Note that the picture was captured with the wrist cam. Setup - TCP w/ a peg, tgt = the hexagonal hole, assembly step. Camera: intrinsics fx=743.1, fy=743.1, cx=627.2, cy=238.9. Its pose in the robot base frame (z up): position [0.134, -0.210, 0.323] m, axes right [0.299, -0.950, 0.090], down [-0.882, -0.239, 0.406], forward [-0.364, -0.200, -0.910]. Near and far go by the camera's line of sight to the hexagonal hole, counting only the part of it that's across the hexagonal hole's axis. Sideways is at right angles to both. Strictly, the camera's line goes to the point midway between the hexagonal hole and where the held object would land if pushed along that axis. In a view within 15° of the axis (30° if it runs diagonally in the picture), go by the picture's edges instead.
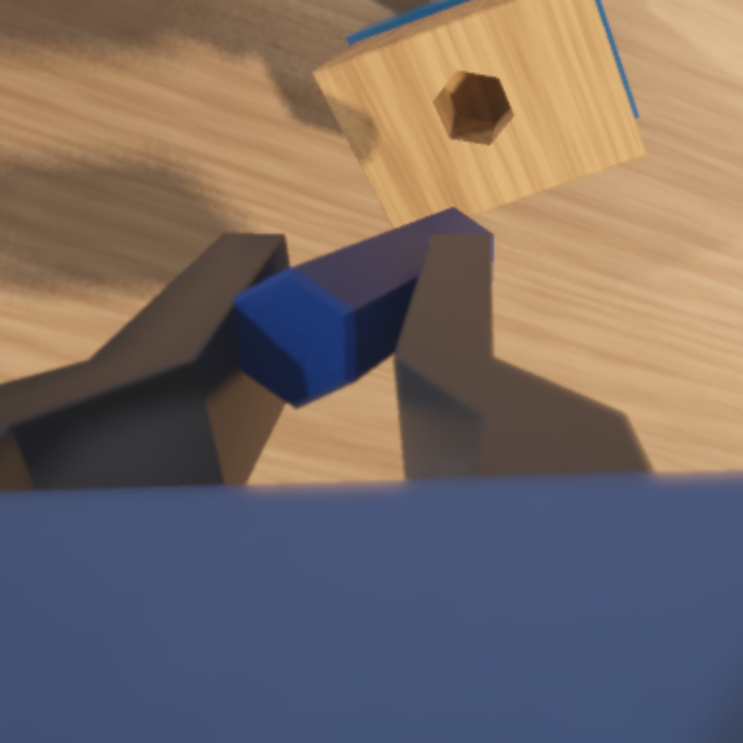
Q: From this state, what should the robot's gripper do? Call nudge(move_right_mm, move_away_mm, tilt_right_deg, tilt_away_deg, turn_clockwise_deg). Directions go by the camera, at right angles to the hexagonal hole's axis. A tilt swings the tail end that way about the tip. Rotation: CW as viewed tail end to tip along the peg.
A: nudge(-5.0, -15.1, 18, 7, -22)

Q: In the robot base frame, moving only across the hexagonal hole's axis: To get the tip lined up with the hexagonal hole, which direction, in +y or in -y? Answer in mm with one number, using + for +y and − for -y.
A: 3.8

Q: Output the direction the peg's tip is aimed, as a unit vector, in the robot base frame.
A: [-0.14, -0.30, -0.94]

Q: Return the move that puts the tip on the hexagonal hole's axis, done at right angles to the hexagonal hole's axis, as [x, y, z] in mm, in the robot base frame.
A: [15.5, 3.8, 0.0]

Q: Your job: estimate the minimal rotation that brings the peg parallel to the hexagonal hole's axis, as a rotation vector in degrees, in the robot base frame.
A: [17, -8, 0]

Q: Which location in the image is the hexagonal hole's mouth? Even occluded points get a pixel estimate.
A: (473, 108)

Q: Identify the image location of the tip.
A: (454, 253)

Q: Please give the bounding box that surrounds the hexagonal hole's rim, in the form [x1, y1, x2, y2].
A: [434, 71, 512, 144]

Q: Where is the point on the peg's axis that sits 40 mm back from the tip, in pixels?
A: (324, 323)

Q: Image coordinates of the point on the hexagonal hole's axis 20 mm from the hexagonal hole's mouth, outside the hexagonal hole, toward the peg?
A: (463, 135)

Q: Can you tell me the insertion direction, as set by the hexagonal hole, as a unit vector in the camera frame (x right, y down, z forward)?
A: [-0.09, -0.41, 0.91]

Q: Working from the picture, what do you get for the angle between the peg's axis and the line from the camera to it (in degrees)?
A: 25°

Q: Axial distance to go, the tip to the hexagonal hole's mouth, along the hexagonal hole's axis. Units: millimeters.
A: 36.0 mm

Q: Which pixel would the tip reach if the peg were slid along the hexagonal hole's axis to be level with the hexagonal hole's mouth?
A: (475, 182)

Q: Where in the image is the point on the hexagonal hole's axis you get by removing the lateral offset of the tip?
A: (451, 163)
